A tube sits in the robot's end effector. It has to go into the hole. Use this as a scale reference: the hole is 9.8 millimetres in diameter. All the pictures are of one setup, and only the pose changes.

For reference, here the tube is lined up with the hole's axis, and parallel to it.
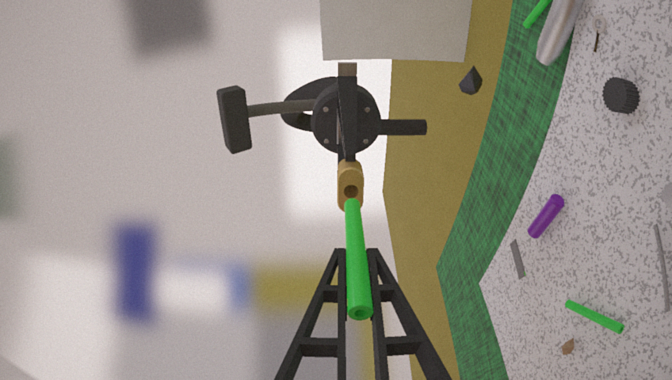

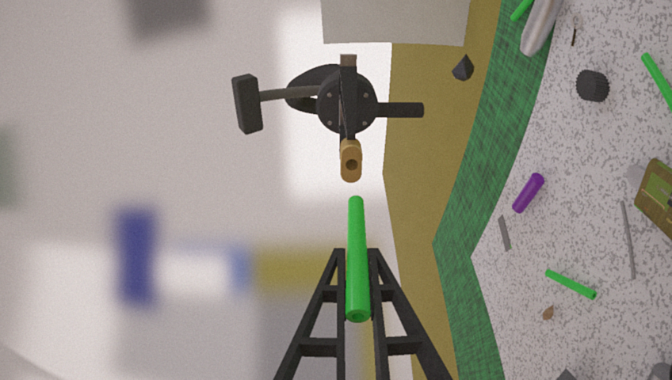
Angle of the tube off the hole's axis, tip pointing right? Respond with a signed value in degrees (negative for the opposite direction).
1.9
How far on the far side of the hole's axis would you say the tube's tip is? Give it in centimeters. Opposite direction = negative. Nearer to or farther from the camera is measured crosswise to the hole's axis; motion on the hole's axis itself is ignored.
-0.5
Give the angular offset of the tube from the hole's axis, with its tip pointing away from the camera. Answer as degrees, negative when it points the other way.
0.8
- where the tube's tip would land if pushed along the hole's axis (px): (351, 158)

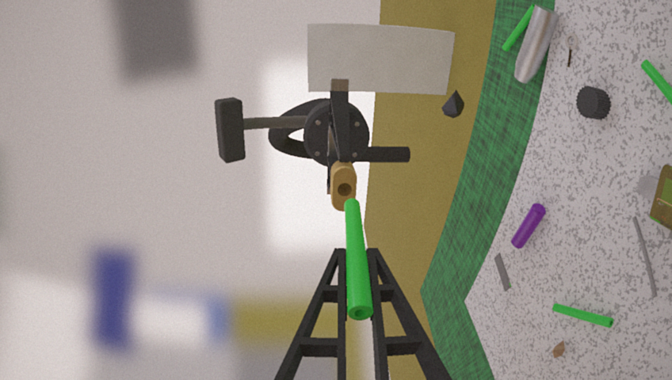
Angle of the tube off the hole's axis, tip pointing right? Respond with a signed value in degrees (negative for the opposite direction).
4.4
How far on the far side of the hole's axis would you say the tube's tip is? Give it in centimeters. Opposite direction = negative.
0.0
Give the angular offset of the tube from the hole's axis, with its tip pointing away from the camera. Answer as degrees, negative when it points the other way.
-5.8
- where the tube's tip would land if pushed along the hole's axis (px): (348, 188)
